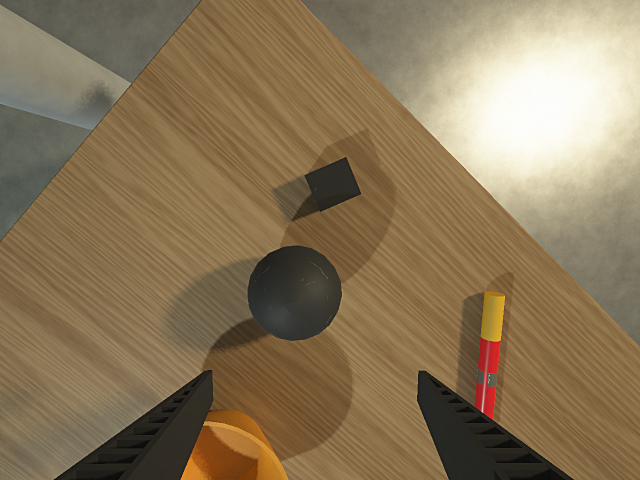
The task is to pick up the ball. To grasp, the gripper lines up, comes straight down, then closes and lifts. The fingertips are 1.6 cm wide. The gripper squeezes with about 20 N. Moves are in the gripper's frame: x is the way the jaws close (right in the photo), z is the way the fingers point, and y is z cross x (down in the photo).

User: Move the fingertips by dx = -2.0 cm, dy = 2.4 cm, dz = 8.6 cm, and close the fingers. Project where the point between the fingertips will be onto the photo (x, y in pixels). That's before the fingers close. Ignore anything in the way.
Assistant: [289, 352]

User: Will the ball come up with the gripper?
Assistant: No.
